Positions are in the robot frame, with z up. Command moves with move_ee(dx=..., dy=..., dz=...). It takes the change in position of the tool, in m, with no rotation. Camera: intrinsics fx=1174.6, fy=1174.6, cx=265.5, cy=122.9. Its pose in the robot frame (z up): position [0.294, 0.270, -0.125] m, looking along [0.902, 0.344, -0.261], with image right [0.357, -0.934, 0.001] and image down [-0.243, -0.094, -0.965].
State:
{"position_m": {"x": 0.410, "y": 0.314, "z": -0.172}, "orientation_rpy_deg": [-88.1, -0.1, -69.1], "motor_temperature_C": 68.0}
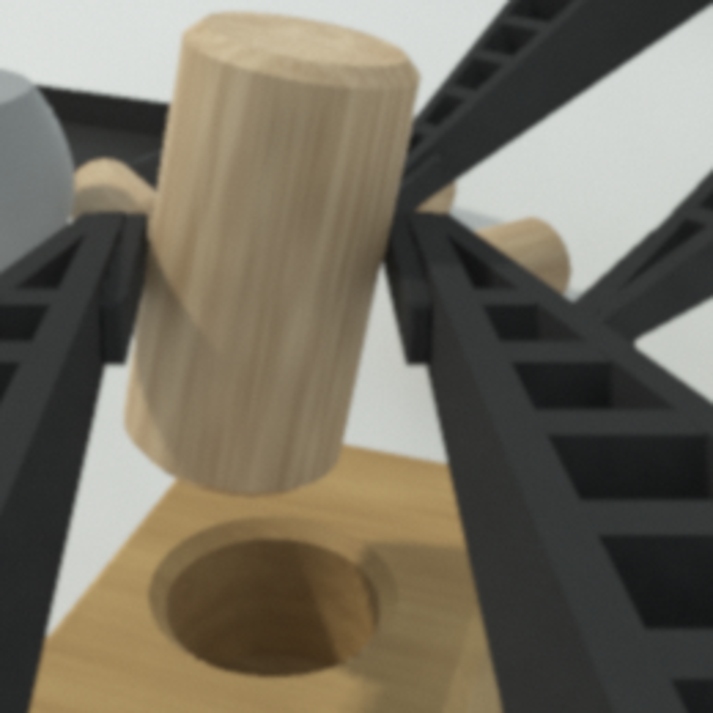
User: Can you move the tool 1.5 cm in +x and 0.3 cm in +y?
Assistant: move_ee(dx=0.015, dy=0.003, dz=0.000)
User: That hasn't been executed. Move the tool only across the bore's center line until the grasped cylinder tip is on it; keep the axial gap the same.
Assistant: move_ee(dx=0.002, dy=-0.005, dz=0.000)
